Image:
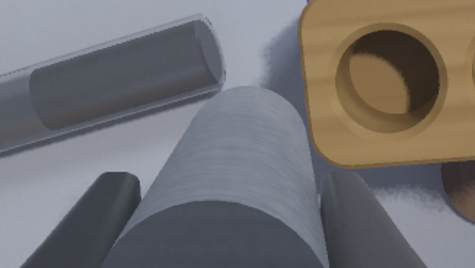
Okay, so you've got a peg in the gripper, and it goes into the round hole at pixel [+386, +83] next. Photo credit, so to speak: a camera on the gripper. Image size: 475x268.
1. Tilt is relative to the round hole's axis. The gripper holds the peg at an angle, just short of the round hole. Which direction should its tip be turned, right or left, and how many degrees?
Right, 11 degrees
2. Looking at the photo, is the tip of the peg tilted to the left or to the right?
To the left.
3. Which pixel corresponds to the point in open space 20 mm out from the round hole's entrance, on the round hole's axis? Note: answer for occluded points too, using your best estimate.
[377, 96]
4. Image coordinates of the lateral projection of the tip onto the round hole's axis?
[343, 148]
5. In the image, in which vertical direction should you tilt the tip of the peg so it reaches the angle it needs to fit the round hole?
Up
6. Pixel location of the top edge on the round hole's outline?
[387, 30]
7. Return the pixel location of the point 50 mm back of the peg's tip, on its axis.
[230, 233]
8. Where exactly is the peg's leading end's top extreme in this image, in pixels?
[247, 85]
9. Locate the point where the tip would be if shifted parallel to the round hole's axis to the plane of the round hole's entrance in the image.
[321, 82]
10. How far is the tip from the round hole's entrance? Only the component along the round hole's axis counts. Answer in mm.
Unclear from nearly end-on: probably 64 to 86 mm. A side view would help.
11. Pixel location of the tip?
[247, 145]
